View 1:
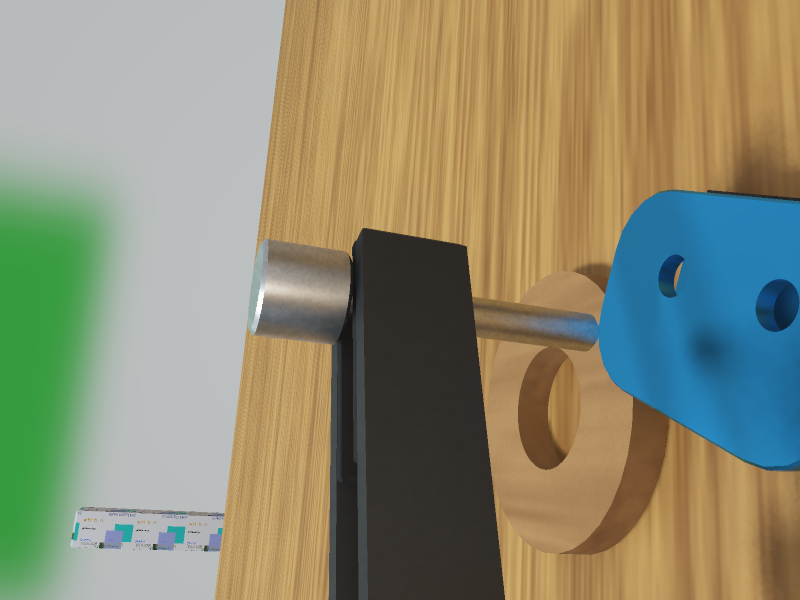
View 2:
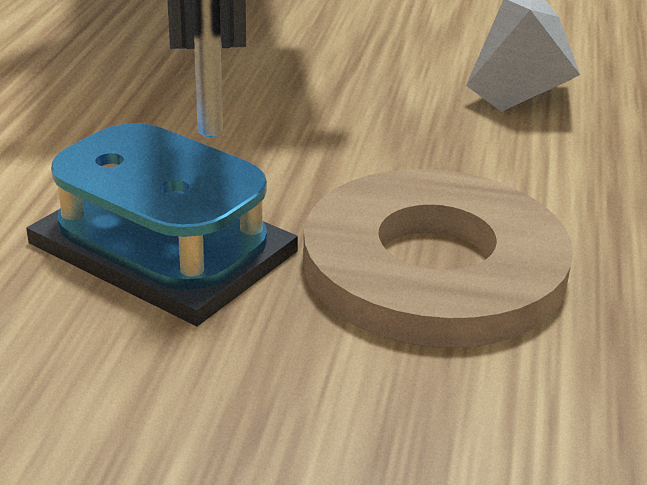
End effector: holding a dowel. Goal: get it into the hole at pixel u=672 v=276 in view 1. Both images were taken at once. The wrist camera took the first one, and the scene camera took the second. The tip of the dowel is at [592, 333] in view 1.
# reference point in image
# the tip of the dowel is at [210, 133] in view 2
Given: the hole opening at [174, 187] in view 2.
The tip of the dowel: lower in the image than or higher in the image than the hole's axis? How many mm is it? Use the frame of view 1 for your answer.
9.8 mm lower
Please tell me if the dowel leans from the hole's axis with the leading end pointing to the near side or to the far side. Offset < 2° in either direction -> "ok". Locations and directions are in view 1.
ok
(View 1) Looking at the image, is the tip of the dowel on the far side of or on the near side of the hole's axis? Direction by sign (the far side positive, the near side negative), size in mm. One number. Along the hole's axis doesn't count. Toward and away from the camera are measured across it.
+3.0
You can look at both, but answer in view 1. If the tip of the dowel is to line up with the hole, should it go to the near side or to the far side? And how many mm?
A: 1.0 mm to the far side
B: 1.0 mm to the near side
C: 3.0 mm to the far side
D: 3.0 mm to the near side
D
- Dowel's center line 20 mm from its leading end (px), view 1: [463, 315]
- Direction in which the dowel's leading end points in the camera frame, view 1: [0.95, 0.13, 0.30]
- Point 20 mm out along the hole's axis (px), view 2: [169, 102]
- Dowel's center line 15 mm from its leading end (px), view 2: [208, 69]
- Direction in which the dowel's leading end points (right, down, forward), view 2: [-0.03, 0.83, 0.55]
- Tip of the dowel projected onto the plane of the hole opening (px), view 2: [211, 171]
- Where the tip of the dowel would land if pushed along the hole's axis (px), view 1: [647, 341]
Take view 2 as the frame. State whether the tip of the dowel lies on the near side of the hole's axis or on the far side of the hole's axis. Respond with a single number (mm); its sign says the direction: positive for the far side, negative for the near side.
+6.2
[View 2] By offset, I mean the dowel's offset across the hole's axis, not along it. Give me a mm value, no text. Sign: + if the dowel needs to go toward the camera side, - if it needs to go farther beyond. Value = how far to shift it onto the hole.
6.2
